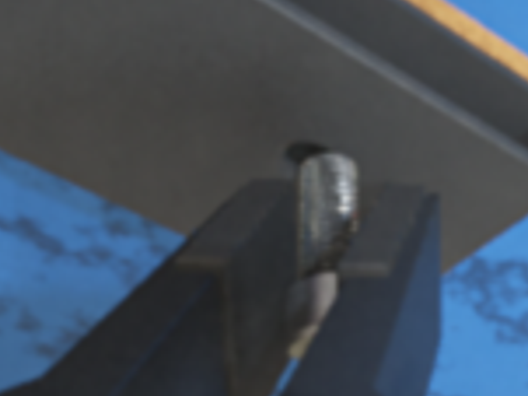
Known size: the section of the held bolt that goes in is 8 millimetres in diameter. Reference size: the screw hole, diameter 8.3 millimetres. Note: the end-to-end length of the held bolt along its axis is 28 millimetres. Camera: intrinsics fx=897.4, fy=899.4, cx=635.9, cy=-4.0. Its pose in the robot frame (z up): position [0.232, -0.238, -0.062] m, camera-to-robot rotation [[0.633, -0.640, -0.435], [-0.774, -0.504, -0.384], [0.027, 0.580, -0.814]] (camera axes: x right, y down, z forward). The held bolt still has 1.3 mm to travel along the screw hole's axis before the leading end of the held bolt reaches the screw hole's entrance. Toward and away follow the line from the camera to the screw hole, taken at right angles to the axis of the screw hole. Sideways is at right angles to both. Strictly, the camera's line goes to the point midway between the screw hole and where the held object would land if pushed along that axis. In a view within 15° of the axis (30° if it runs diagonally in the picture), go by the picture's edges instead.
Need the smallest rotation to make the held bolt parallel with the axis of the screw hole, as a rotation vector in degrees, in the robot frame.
[-19, 0, -1]

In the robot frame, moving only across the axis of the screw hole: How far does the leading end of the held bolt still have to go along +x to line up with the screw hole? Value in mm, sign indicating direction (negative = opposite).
-3.4

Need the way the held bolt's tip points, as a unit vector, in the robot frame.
[0.08, 0.32, -0.94]

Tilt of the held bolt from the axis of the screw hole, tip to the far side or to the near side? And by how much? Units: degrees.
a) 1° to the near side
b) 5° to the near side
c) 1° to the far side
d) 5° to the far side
b

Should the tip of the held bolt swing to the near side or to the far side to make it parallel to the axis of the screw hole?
far side

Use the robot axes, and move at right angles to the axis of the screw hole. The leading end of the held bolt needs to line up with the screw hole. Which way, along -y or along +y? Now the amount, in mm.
2.1 mm +y

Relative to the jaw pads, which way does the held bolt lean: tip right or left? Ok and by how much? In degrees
14° left

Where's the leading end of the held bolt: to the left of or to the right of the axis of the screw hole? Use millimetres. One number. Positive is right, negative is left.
2.8

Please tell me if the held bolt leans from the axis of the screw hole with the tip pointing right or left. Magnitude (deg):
19° left

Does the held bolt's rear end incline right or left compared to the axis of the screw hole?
right

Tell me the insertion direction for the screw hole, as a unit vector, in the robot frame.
[0.08, -0.01, -1.00]

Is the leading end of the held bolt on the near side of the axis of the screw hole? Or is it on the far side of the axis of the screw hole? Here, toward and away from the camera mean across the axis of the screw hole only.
near side

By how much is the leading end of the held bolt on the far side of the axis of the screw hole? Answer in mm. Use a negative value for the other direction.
-2.8
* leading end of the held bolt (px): x=328, y=166
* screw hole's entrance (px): x=308, y=164
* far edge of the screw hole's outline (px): x=302, y=180
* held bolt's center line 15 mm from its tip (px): x=330, y=257
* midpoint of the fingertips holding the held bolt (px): x=342, y=265
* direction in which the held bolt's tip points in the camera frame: [-0.23, -0.76, 0.61]
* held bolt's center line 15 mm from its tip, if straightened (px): x=296, y=248
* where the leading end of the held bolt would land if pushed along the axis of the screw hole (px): x=330, y=159
